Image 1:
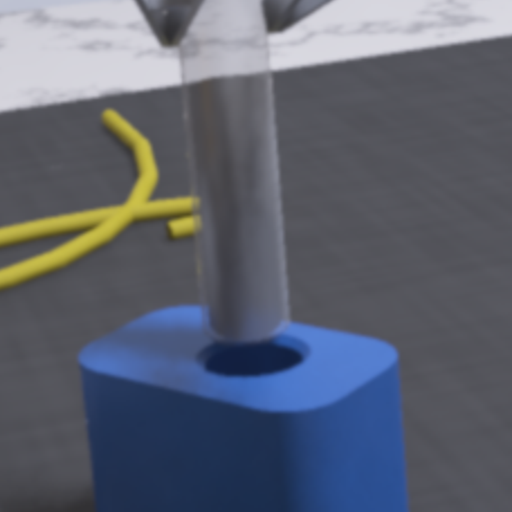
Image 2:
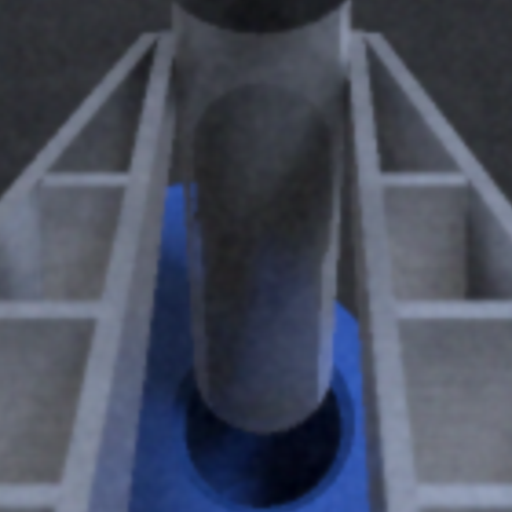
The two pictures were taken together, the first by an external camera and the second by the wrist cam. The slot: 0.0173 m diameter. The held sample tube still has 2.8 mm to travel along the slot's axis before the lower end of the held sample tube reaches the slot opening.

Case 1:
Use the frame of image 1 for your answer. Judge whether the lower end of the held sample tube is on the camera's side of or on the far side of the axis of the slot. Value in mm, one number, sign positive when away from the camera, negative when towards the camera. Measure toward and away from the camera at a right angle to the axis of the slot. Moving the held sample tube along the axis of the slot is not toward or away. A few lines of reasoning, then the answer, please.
Image 1: bottom at (246, 330), slot at (253, 354)
Image 2: bottom at (263, 367), slot at (263, 419)
Let g be the gap along the axis, d the offset away from image 1's camera, and s the offset to the right in image 1
s ≈ -0.8 mm
In image 1 it looks 4.3 mm out along the axis: 0.93 g + 0.37 d = 4.3
In image 2 it looks 5.2 mm out along the axis: 0.4 g + 0.89 d - 0.2 s = 5.2
Solving: g = 2.9 mm, d = 4.4 mm
Final answer: 4.4
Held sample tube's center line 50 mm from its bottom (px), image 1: (224, 52)
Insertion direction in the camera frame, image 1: [0.09, 0.96, 0.25]
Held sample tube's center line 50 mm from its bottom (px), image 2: (261, 108)
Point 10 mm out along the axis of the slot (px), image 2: (262, 377)
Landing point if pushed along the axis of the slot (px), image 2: (263, 379)
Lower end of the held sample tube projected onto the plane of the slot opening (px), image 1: (247, 345)
